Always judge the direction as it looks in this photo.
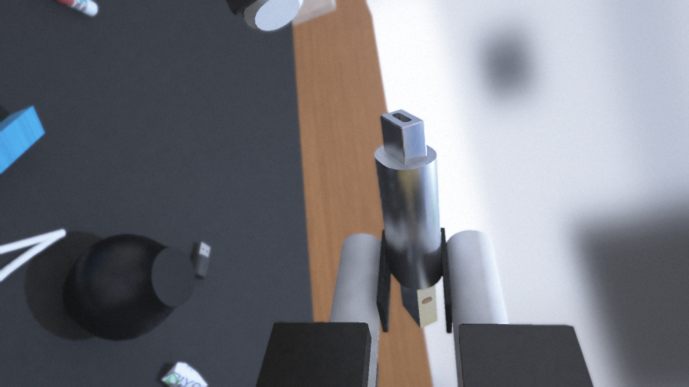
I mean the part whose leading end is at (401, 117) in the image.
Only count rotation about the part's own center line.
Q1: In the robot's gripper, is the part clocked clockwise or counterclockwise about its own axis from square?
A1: counterclockwise
